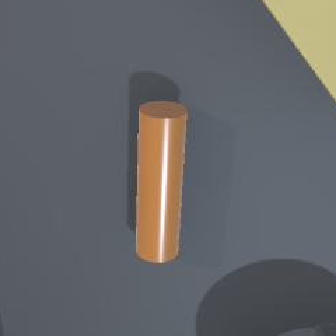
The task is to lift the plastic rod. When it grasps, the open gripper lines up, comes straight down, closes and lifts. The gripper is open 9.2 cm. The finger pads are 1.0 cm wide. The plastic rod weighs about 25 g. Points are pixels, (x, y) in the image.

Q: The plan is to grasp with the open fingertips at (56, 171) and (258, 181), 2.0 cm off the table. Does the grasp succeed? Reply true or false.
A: false
